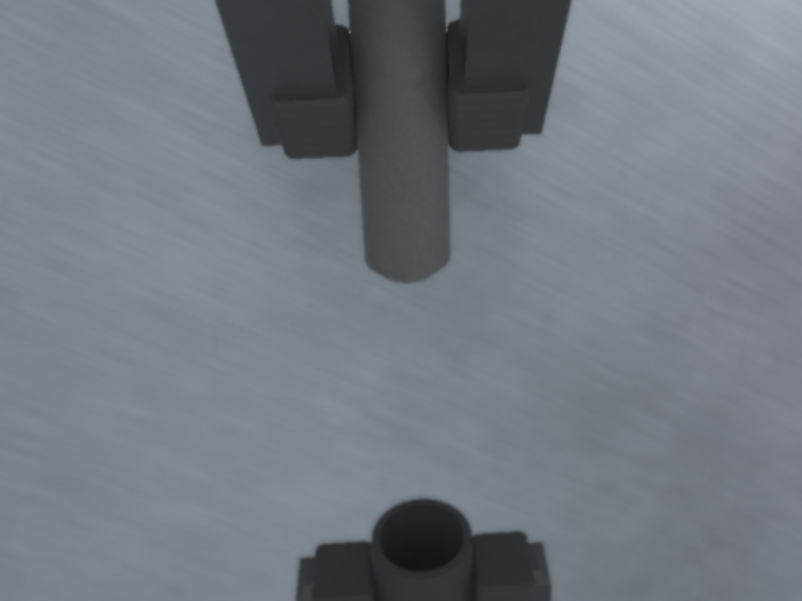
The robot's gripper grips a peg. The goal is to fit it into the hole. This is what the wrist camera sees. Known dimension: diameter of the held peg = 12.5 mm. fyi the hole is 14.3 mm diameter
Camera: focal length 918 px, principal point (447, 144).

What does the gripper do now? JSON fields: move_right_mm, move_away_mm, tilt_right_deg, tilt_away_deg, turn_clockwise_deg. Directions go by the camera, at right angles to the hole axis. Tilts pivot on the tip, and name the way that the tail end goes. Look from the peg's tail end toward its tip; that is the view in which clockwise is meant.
{"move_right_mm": 0.3, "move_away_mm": -0.5, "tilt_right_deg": 0, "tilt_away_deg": 0, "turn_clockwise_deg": 0}
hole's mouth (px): (421, 536)
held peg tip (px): (408, 267)
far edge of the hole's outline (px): (420, 504)
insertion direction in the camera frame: [0.02, 0.91, 0.41]
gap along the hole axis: 52.5 mm
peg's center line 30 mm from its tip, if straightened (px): (399, 72)
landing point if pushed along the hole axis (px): (419, 534)
